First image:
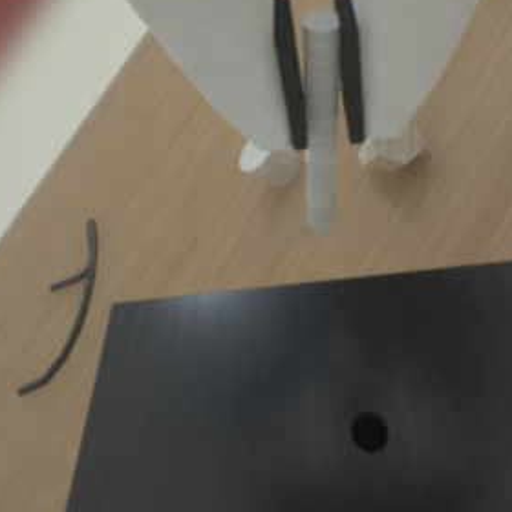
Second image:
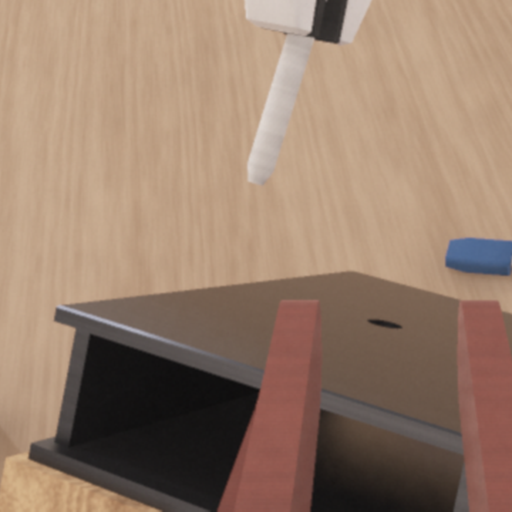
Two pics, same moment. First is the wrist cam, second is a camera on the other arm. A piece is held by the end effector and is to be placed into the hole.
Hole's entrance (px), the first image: [369, 431]
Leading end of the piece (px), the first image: [320, 228]
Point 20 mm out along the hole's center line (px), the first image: [365, 389]
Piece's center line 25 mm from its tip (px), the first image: [320, 152]
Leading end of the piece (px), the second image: [255, 183]
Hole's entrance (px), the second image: [384, 323]
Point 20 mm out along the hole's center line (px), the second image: [404, 225]
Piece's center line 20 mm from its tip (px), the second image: [284, 90]
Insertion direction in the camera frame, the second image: [-0.20, 0.98, 0.06]
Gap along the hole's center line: 21.6 mm
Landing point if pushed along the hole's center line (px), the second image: [235, 285]
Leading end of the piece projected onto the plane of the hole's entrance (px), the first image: [328, 283]
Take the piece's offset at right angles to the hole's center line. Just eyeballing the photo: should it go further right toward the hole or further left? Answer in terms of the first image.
It should go further right.
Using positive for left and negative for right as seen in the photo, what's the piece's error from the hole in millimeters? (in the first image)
+4.5 mm
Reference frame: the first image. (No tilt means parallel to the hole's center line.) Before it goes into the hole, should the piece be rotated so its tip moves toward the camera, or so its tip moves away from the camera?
It should be rotated so its tip moves toward the camera.
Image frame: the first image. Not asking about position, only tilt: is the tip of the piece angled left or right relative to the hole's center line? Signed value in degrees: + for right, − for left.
-5
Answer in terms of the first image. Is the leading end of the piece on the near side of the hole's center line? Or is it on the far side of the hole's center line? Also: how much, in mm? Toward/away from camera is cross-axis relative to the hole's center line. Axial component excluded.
32.5 mm to the far side
